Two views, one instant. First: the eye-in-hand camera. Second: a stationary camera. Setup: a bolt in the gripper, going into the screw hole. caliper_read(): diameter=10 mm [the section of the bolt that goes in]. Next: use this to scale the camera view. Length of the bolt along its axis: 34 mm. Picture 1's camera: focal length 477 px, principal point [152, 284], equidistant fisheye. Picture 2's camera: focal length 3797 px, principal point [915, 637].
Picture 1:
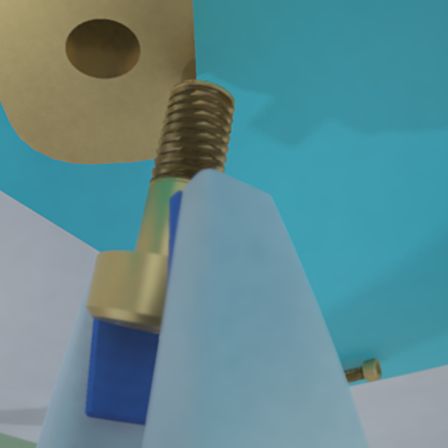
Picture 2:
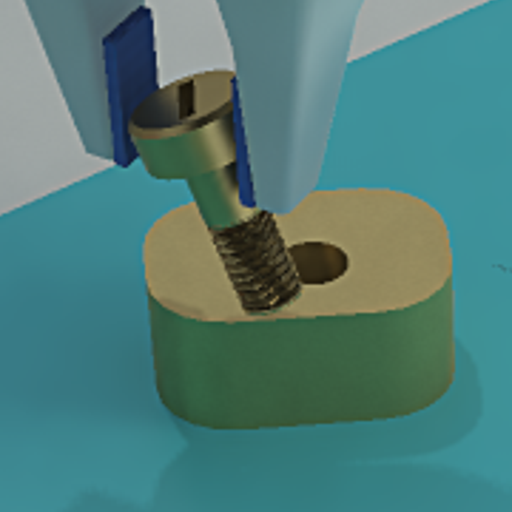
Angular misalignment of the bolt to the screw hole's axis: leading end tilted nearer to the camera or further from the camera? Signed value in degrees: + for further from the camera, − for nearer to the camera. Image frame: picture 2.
-11
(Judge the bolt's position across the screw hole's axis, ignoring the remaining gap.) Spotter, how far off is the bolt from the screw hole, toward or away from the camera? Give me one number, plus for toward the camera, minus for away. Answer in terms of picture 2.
+14 mm
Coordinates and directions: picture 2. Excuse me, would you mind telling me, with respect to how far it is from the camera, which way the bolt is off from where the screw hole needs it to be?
Too near the camera
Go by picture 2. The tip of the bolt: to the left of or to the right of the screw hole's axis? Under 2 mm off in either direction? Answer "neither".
Left
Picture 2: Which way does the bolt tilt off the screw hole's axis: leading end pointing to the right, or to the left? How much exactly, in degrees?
Right, 18°
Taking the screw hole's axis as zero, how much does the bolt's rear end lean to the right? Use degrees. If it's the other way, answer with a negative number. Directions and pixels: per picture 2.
-18
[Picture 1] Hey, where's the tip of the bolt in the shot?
[203, 97]
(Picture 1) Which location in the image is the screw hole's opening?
[102, 50]
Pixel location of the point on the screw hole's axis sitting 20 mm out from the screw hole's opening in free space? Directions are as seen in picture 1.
[84, 144]
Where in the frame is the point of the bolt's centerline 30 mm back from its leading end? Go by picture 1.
[163, 297]
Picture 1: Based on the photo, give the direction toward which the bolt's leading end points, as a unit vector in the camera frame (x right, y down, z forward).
[0.20, -0.97, 0.15]
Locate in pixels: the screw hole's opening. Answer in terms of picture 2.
[312, 263]
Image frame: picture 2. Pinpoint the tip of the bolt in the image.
[273, 299]
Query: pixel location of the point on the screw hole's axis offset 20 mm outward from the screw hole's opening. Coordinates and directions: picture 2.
[306, 156]
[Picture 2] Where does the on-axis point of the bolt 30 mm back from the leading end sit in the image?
[198, 125]
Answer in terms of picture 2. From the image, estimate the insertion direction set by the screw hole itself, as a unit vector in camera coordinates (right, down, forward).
[-0.06, 0.74, 0.67]
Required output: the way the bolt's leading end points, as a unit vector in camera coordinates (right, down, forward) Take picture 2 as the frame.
[0.28, 0.79, 0.54]
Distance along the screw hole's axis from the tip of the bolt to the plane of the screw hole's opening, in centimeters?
0.4 cm
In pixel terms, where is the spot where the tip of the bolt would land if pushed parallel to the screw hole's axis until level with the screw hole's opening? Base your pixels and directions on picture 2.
[275, 322]
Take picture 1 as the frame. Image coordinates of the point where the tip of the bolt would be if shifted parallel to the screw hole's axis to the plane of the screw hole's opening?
[202, 79]
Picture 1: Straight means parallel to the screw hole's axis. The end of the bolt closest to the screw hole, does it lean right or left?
It leans right.
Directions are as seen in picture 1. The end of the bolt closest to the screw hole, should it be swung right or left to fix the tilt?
It should be swung left.
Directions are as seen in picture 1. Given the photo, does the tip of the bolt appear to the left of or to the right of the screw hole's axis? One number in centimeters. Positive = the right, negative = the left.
1.5
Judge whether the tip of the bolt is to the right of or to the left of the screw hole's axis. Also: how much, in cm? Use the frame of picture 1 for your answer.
Right, 1.5 cm
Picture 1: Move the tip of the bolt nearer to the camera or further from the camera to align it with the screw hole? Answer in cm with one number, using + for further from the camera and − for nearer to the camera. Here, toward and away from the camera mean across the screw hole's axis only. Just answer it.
-0.4
